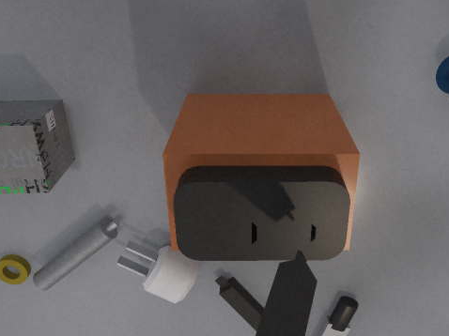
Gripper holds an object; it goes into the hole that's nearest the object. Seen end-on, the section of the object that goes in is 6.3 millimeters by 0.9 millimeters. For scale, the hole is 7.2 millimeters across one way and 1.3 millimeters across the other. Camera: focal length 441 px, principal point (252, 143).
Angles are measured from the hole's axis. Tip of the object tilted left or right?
Right
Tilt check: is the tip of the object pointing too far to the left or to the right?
right
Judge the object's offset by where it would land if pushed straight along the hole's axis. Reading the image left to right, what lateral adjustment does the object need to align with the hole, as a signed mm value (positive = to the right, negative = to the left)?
+5.1 mm
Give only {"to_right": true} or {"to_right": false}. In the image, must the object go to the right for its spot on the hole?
{"to_right": true}
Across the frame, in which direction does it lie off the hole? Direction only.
left
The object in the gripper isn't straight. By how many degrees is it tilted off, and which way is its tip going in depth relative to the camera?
4°, tip toward the camera
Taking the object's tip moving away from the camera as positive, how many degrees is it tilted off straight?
-4°
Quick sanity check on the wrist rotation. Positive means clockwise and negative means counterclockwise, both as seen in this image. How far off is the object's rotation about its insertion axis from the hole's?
-28°
